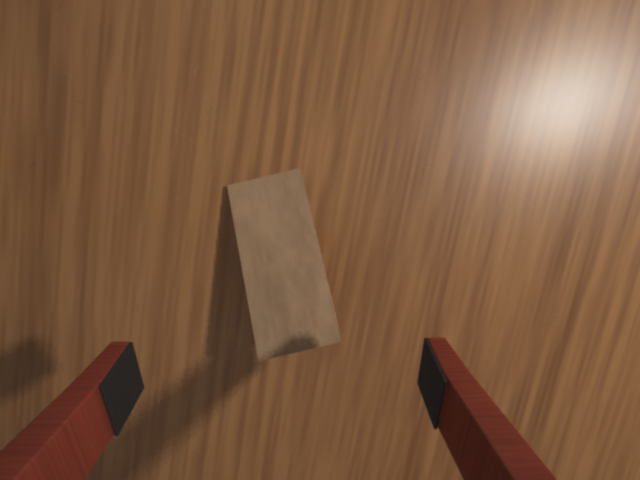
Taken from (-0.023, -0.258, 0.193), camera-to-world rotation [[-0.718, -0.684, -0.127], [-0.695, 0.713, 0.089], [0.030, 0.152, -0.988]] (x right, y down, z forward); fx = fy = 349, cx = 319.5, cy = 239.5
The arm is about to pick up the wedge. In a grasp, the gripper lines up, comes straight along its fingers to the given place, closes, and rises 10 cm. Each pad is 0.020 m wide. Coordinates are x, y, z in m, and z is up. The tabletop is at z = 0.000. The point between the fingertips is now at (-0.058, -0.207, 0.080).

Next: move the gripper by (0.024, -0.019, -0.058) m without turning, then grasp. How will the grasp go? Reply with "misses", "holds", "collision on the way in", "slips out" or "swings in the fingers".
holds
